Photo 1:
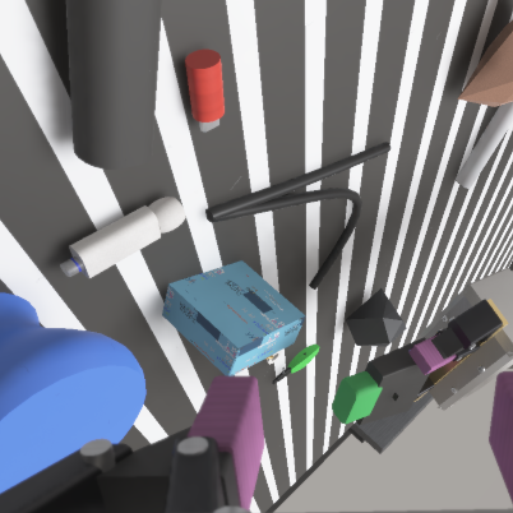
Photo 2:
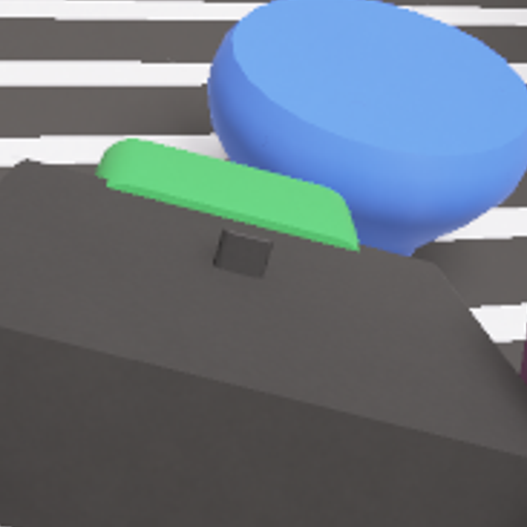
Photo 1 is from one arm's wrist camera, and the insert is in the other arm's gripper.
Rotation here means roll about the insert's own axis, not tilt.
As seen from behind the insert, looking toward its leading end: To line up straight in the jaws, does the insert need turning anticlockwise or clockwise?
anticlockwise
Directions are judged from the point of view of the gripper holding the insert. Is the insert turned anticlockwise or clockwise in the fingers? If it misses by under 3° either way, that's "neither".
clockwise
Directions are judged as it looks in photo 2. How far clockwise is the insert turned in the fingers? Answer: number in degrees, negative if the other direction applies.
15
